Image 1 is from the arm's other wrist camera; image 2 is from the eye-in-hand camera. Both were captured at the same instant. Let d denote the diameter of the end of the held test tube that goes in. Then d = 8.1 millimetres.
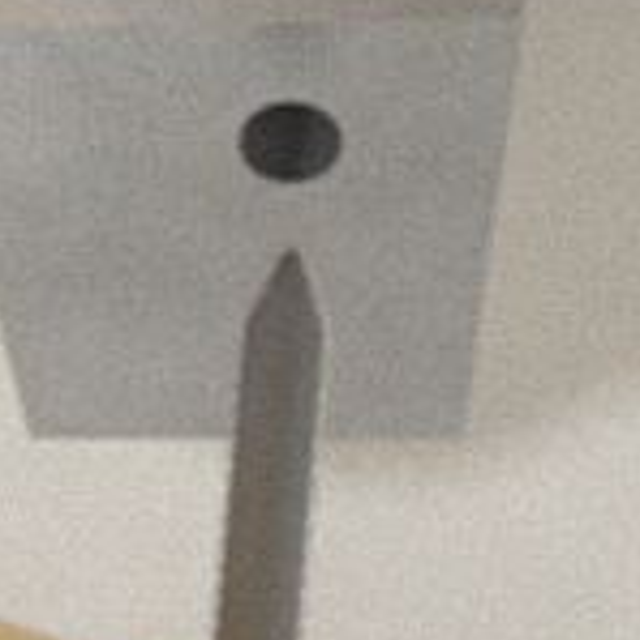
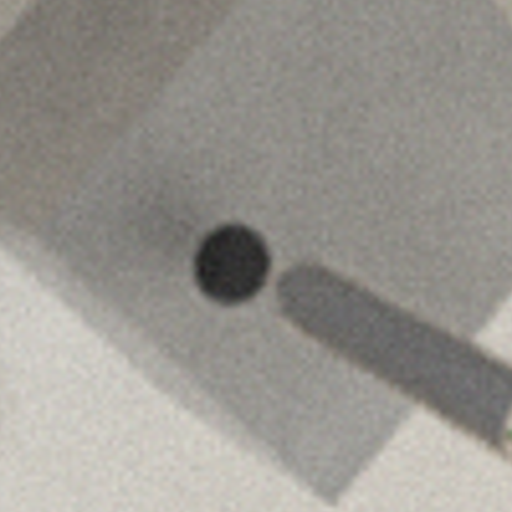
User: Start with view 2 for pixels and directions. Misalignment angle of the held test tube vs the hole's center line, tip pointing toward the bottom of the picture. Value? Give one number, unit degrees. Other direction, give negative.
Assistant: -2
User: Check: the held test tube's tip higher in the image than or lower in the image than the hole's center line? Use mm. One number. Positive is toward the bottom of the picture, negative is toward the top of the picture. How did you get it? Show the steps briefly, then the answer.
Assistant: Tip at (274, 276), hole at (232, 264)
Gap along the axis ≈ 9.9 mm
Pushed straight in, it lands at (234, 256)
Its miss has a component of 8.2 px toward the top of the picture
Scale that way ≈ 9.22 px/mm
Offset = 8.2 / 9.22 = 0.9 mm
So: -0.9
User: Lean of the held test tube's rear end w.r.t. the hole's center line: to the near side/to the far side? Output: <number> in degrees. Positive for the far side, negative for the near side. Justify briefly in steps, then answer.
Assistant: Tip at (274, 276)
30 mm back along its center line: (422, 361)
If it were straight, that would be at (417, 348)
The difference has a component of 10.4 px to the far side
At about 8.95 px/mm, that's 10.4 / 8.95 = 1.2 mm
Its rear end leans asin(1.2 / 30) = 2° that way, so its tip points to the near side
So: +2
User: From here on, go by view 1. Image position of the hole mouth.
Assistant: (290, 143)
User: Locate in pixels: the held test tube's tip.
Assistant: (291, 250)
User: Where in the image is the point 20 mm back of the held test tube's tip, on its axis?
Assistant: (272, 456)
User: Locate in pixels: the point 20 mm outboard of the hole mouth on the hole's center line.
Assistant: (282, 348)
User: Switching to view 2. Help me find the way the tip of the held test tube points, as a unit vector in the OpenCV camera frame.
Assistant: [-0.57, -0.39, 0.72]
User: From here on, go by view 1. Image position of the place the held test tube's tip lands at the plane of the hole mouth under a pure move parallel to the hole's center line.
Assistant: (295, 150)
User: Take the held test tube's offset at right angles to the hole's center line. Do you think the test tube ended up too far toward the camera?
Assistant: No
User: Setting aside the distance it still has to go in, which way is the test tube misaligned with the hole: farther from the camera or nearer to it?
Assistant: Farther
